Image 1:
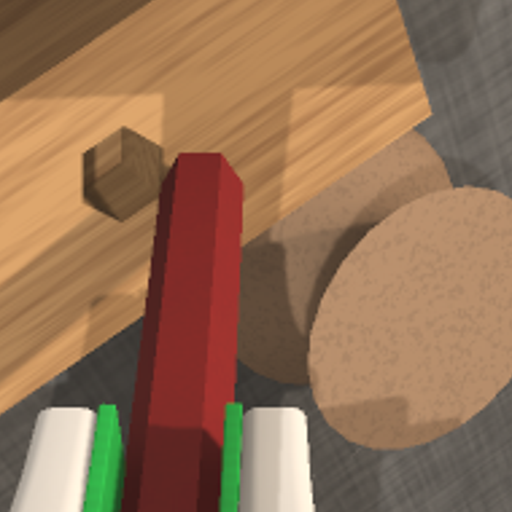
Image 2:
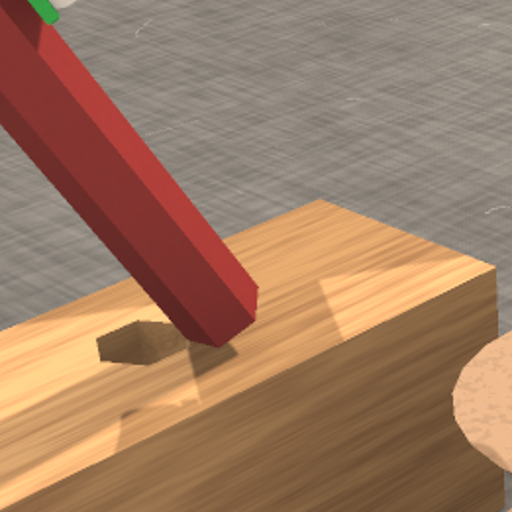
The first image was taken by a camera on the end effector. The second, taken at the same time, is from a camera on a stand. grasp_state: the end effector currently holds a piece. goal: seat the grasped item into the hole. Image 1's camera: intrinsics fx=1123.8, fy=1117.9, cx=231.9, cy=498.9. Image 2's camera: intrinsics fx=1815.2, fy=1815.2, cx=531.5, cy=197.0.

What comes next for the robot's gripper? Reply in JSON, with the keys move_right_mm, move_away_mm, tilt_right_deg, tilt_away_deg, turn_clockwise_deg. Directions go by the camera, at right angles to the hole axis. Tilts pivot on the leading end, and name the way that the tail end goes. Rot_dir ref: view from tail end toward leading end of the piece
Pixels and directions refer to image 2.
{"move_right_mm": -10.9, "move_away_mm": 0.3, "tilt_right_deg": 24, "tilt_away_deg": 20, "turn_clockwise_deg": -20}
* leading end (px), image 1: (202, 183)
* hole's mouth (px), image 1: (123, 175)
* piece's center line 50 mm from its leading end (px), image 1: (180, 440)
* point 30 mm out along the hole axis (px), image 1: (216, 254)
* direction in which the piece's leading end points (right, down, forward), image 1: [0.03, -0.76, 0.65]
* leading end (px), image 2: (224, 314)
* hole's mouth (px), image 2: (143, 342)
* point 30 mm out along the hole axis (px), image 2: (116, 132)
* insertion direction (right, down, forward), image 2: [0.03, 0.92, 0.40]
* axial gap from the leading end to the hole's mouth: 2.8 mm
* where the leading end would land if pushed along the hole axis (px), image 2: (226, 332)
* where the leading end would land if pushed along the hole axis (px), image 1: (194, 177)
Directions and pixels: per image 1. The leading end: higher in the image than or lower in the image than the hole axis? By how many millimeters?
lower, 2.0 mm
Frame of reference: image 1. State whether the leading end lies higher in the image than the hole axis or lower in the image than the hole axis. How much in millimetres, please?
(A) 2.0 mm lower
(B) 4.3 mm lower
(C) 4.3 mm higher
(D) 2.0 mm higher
A
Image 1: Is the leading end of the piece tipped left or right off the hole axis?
right
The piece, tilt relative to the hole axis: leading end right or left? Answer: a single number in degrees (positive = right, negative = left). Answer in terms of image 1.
+27
